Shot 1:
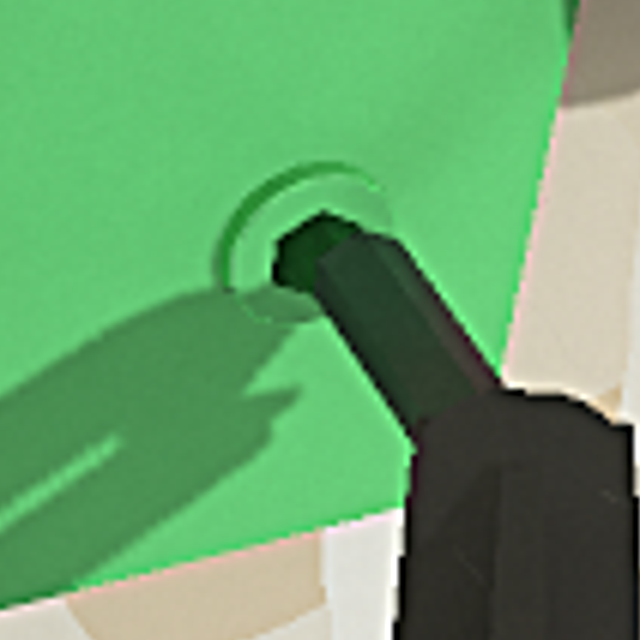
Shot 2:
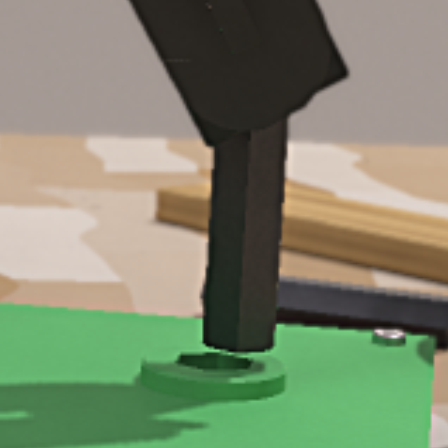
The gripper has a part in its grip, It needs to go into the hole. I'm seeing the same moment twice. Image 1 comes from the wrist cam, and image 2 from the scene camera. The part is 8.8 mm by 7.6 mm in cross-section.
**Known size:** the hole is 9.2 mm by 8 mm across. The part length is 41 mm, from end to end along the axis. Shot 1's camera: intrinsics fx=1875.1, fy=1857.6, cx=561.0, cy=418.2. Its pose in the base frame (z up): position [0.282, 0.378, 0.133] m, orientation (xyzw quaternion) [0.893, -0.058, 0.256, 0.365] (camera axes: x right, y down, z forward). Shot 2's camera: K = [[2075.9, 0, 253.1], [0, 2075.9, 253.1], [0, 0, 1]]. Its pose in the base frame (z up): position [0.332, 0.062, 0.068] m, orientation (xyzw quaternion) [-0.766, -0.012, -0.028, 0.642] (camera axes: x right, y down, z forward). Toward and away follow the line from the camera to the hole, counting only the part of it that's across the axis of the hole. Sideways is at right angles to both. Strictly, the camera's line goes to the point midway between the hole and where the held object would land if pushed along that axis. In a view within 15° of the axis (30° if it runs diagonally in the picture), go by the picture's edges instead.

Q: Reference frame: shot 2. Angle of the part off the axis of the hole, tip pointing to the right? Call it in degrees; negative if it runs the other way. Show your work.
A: Tip at (238, 343)
20 mm back along its center line: (250, 159)
If it were straight, that would be at (249, 157)
The difference has a component of 0.5 px to the right
At about 9.58 px/mm, that's 0.5 / 9.58 = 0.1 mm
Its tail end leans asin(0.1 / 20) = 0° that way
=> 0

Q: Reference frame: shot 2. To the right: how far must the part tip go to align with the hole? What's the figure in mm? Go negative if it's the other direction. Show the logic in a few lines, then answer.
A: Tip at (238, 343), hole at (214, 361)
Gap along the axis ≈ 2.2 mm
Pushed straight in, it lands at (237, 363)
Its miss has a component of 23.5 px to the right
Scale that way ≈ 9.38 px/mm
Offset = 23.5 / 9.38 = 2.5 mm
=> -2.5

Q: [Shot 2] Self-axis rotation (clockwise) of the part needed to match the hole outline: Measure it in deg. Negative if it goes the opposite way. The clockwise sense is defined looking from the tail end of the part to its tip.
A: 4

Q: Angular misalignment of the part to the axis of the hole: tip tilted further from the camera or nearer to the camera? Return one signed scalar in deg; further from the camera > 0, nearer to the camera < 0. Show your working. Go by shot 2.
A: If it were straight, the part would be seen about 77° from end-on
It's seen about 73° from end-on
Its tail end leans 77 - 73 = 4° nearer to the camera, so its tip points further from the camera
=> 4
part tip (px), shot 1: (354, 264)
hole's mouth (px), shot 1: (316, 254)
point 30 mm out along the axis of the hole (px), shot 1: (484, 479)
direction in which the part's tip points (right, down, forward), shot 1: [-0.49, -0.67, 0.55]
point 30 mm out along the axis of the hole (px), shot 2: (230, 81)
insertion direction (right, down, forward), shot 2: [-0.06, 0.98, 0.17]
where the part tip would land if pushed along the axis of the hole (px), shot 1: (343, 249)

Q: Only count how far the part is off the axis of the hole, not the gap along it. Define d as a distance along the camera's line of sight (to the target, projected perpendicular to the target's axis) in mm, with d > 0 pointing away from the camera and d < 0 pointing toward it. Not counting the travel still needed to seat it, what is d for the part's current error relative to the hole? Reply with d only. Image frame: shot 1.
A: 1.5

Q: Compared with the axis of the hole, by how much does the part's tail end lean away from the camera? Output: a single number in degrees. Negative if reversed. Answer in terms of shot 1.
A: 4

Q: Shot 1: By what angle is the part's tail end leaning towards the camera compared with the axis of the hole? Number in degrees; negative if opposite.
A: -4
